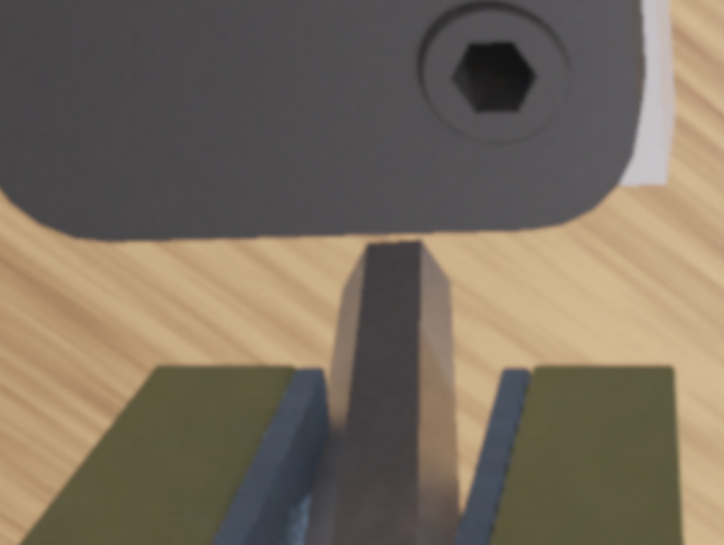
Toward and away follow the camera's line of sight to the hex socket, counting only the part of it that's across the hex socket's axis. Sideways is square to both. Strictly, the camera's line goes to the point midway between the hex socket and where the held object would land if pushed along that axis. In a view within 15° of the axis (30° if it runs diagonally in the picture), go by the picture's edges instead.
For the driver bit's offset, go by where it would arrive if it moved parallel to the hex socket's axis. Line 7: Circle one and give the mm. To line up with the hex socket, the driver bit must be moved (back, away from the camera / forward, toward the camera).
Forward, toward the camera, 2.7 mm

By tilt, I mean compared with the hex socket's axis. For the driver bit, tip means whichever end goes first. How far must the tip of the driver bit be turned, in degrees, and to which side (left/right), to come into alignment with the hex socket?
6 degrees, right

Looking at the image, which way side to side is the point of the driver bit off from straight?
Left

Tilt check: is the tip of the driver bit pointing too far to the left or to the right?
left

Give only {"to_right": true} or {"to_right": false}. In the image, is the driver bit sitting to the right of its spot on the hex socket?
{"to_right": false}

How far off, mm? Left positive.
1.0 mm

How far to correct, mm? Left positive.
-1.0 mm

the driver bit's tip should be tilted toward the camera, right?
yes
